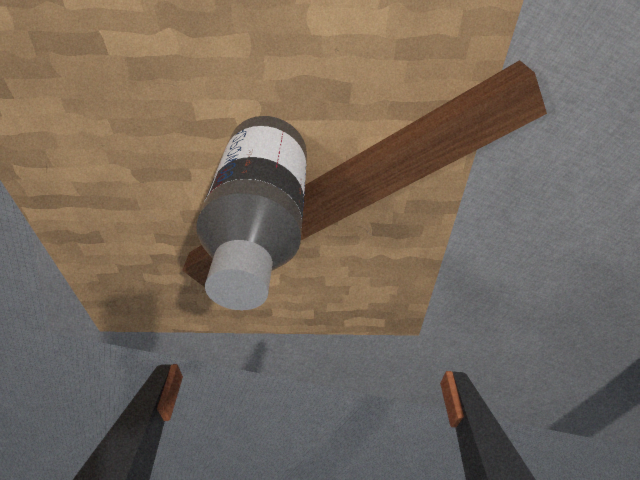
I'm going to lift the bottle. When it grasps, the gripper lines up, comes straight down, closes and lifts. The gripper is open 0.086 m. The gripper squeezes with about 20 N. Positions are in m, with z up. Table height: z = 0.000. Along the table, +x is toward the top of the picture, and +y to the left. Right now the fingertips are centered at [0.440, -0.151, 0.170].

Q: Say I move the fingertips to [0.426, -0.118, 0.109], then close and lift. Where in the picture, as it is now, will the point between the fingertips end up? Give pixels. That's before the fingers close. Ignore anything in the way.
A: [244, 266]

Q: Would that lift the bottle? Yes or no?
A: Yes
